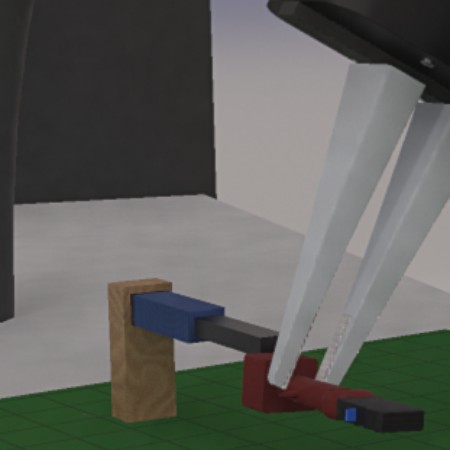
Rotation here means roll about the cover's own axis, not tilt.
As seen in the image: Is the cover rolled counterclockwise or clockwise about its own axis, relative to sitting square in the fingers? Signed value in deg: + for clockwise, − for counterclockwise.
-23
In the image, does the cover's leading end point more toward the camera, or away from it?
Away
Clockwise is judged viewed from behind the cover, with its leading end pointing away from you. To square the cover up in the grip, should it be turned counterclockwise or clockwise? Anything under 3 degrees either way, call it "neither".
Clockwise
